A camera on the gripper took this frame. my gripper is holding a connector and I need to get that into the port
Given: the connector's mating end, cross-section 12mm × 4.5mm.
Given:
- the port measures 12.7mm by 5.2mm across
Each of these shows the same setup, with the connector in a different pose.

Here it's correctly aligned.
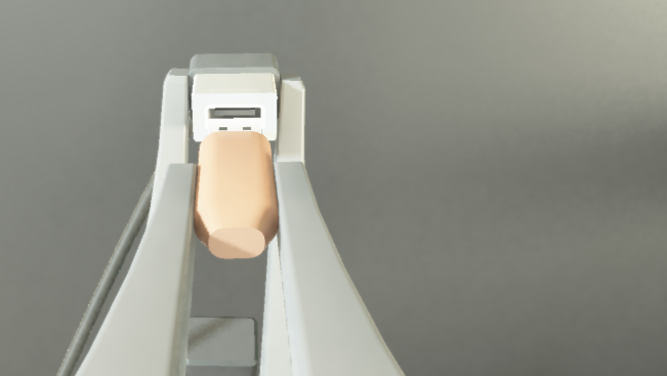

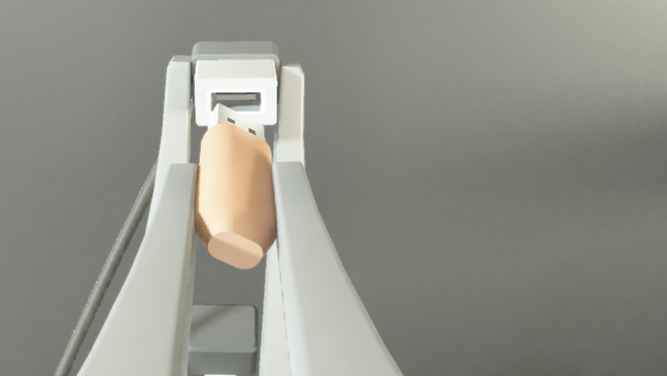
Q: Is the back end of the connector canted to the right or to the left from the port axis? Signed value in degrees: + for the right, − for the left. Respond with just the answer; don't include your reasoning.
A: -0.8
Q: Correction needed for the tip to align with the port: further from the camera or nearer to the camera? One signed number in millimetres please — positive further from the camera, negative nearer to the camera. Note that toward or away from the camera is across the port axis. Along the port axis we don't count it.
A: 0.1
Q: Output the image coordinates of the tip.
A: (236, 121)
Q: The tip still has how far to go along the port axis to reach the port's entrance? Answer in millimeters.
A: 11.8 mm

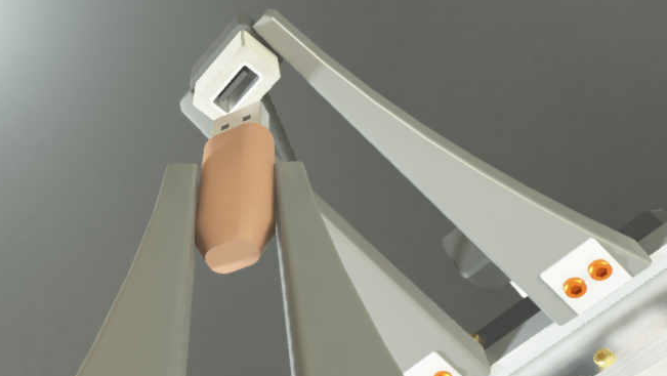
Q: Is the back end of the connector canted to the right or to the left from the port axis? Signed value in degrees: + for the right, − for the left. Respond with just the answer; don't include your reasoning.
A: -2.3
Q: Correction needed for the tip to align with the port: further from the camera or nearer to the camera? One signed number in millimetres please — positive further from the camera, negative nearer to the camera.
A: -1.1
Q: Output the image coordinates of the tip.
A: (241, 117)
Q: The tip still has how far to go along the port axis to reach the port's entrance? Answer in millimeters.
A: 14.3 mm

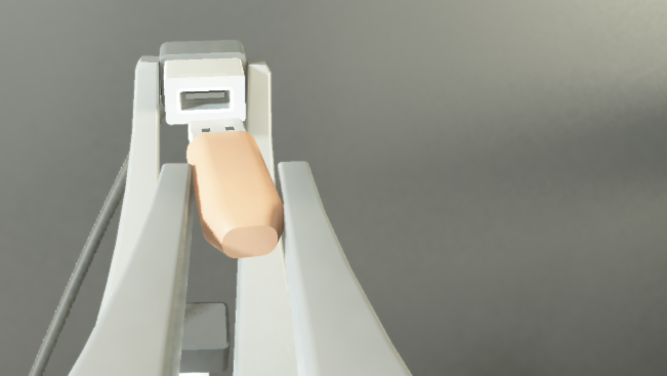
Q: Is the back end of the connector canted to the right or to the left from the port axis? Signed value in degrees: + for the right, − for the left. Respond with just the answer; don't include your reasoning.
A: 4.8
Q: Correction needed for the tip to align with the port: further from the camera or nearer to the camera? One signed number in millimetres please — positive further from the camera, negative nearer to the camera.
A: -0.7
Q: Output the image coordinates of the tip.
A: (214, 127)
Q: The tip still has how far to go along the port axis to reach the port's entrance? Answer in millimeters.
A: 15.2 mm
